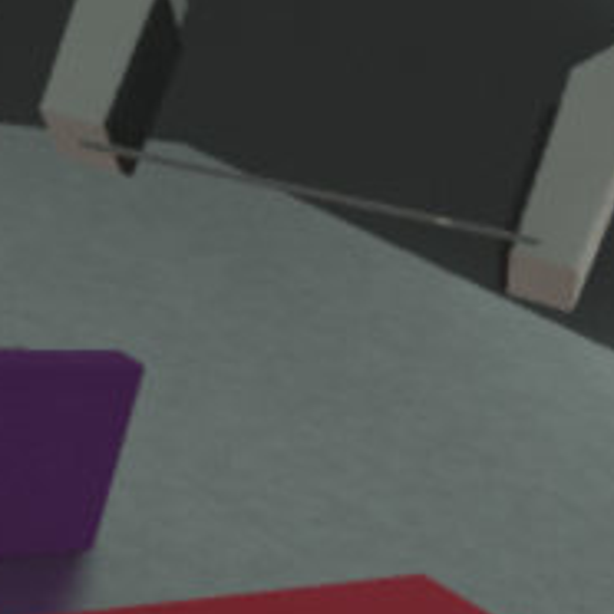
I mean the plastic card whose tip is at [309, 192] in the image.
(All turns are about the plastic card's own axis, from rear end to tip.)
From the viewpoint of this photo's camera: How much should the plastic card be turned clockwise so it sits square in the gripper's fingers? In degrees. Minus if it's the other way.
+5

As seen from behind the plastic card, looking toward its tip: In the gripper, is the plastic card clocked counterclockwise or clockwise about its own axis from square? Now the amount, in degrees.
5° clockwise

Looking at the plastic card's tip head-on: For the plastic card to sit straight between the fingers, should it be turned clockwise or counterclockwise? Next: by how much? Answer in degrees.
5° clockwise
